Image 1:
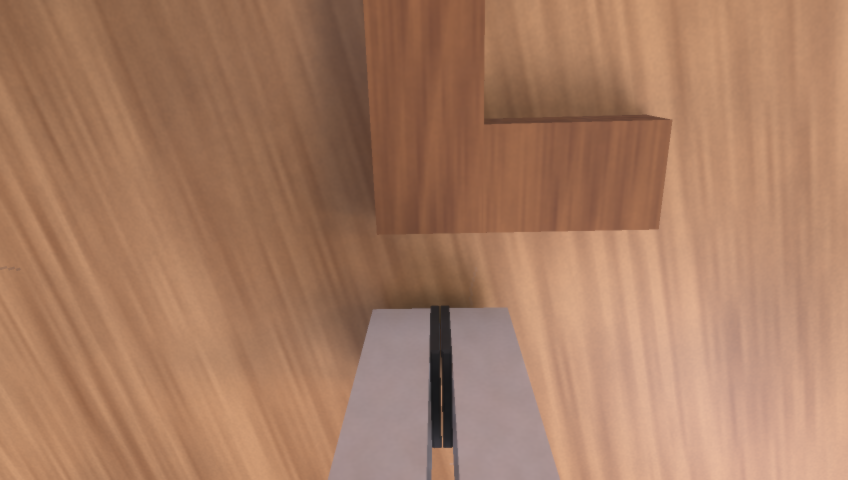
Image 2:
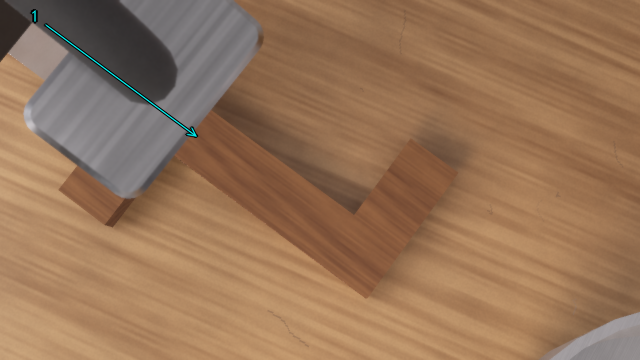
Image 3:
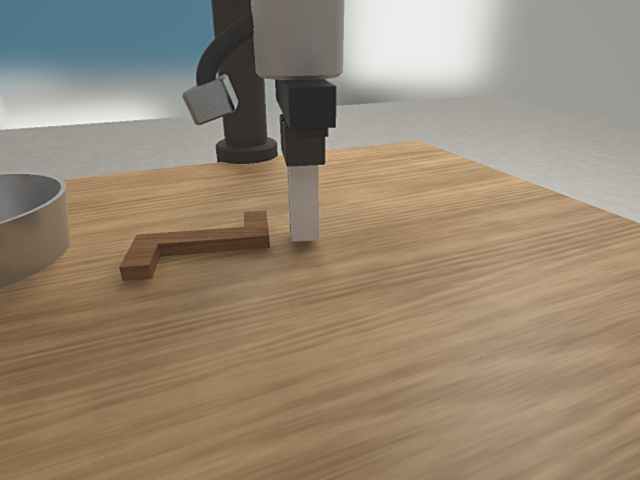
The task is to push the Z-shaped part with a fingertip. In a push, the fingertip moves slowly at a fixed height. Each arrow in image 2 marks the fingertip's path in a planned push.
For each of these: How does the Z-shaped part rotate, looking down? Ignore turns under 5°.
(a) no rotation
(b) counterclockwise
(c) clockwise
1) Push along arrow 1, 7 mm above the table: a
